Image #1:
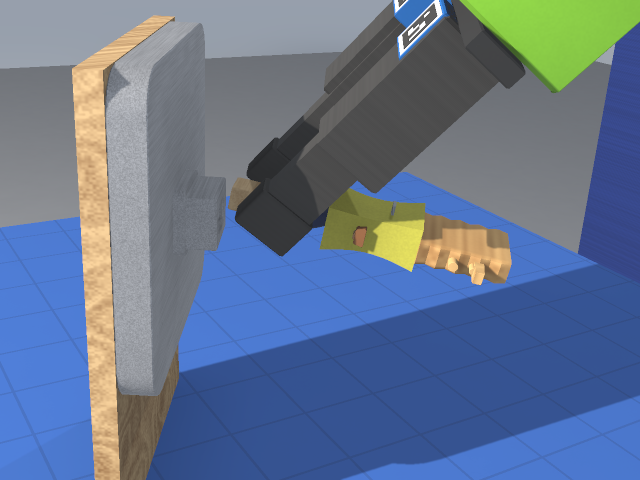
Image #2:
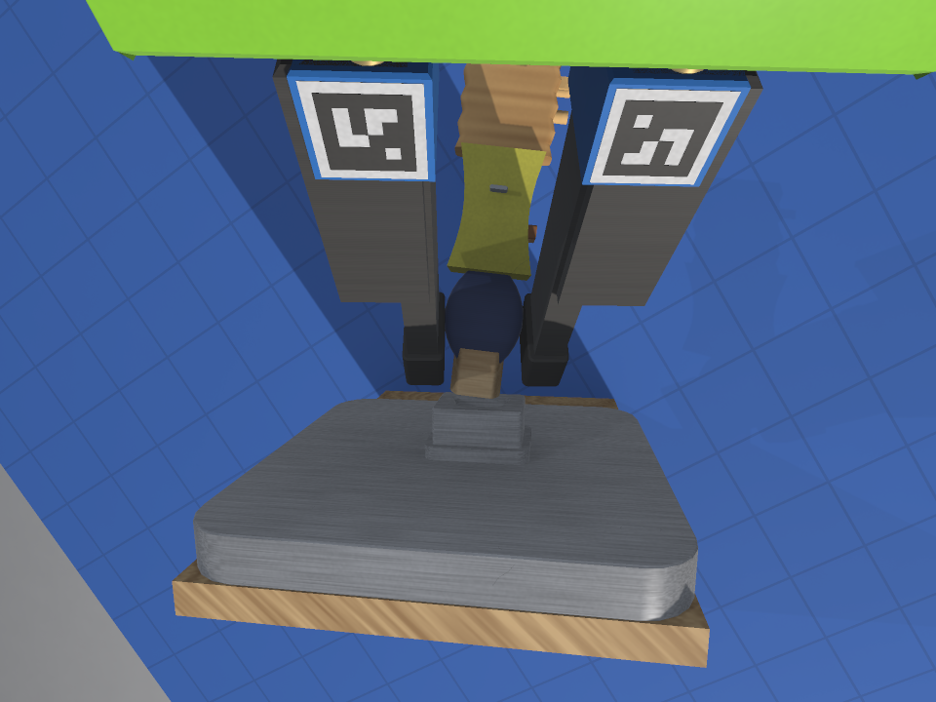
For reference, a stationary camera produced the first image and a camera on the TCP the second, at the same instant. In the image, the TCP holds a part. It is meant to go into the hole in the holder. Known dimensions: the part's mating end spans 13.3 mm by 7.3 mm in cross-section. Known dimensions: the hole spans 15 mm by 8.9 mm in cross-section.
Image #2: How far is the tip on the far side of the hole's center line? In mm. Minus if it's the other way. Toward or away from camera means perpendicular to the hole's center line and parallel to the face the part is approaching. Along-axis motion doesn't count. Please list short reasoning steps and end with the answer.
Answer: Image #2: tip at (474, 395), hole at (480, 401)
Image #1: tip at (233, 191), hole at (221, 213)
Let g be the gap along the axis, d the offset away from image #2's camera, and s the offset to the right in image #2
s ≈ -1.5 mm
In image #2 it looks 1.6 mm out along the axis: 0.96 g + 0.27 d = 1.6
In image #1 it looks -7.2 mm across the axis (down is positive): 0.89 d + 0.47 s = -7.2
Solving: g = 3.7 mm, d = -7.3 mm
Final answer: -7.3

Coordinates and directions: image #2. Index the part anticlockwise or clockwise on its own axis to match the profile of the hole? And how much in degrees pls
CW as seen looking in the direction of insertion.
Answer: 6° clockwise

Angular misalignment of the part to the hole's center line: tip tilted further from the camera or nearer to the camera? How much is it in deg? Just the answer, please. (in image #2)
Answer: 8° nearer

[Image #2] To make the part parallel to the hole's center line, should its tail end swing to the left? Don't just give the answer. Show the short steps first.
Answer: Tip at (474, 395)
50 mm back along its center line: (497, 202)
If it were straight, that would be at (474, 196)
The difference has a component of 23.4 px to the right
At about 3.99 px/mm, that's 23.4 / 3.99 = 5.9 mm
Its tail end leans asin(5.9 / 50) = 7° that way, so its tip points to the left
Final answer: yes
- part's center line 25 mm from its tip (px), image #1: (308, 209)
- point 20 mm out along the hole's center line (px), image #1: (282, 216)
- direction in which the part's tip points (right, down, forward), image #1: [-0.97, -0.24, 0.03]
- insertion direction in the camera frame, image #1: [-1.00, -0.06, 0.00]
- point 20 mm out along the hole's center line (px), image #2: (480, 329)
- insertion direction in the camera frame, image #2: [0.00, 0.98, 0.19]
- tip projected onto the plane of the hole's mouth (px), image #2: (474, 408)
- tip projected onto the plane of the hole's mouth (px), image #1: (222, 191)

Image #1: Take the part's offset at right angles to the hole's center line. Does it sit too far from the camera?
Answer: No.

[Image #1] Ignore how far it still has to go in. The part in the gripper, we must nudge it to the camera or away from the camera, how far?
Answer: Away from the camera, 2.0 mm.
